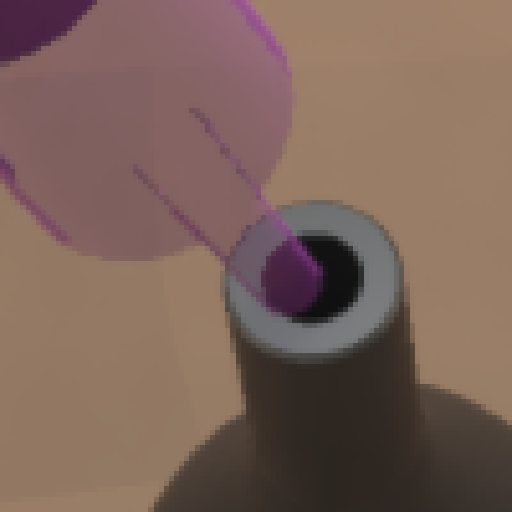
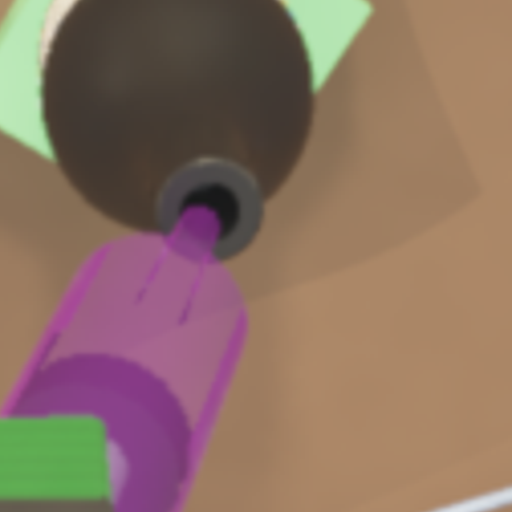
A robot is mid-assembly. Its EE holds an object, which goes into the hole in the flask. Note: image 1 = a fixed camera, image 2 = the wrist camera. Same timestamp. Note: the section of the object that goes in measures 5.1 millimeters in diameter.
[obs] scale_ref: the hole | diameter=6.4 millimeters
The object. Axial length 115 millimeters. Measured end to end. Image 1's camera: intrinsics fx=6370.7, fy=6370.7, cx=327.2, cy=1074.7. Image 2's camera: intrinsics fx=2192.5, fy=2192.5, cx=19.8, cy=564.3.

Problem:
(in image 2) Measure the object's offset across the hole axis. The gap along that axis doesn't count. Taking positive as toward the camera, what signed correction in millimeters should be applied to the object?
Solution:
+0.8 mm

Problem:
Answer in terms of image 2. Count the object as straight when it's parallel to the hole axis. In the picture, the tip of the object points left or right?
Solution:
right

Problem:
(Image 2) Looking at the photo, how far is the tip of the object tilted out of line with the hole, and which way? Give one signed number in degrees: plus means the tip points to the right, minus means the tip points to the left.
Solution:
15.6°

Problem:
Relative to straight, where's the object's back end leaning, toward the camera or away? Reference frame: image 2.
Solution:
It's leaning away from the camera.

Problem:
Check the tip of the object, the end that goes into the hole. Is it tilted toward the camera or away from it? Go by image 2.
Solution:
Toward the camera

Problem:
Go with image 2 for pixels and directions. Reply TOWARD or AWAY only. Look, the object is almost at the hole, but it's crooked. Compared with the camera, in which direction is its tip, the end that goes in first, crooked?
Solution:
TOWARD

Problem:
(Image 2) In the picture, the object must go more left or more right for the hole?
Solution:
More right
